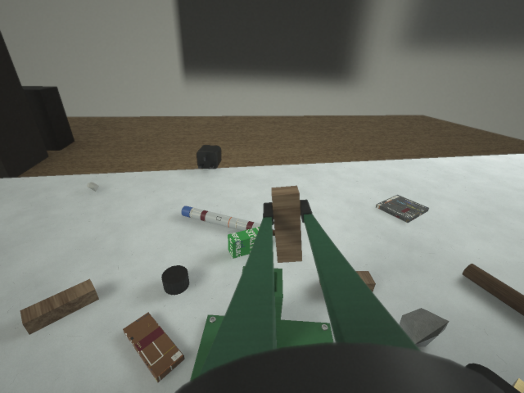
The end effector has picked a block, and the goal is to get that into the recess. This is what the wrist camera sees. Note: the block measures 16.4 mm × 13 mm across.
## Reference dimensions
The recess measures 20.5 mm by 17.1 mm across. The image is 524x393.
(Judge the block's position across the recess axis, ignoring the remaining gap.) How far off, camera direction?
14 mm too far from the camera.
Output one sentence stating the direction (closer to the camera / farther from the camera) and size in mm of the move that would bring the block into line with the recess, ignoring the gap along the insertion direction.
Move it 14 mm closer to the camera.
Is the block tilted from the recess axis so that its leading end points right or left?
right
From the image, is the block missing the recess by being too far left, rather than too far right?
No
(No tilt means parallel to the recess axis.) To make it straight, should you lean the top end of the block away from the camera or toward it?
toward
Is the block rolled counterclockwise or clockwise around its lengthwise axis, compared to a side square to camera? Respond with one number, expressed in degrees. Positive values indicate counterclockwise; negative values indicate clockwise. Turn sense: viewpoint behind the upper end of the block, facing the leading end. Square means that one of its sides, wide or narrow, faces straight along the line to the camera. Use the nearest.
2
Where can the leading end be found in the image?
(289, 256)
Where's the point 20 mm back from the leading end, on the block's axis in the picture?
(287, 231)
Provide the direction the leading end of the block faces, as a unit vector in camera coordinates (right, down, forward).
[0.10, 0.92, 0.39]
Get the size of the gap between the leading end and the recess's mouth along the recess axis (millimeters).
11
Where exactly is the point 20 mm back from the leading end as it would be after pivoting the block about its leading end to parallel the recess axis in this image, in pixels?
(291, 232)
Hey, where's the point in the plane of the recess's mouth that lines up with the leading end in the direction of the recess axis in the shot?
(287, 268)
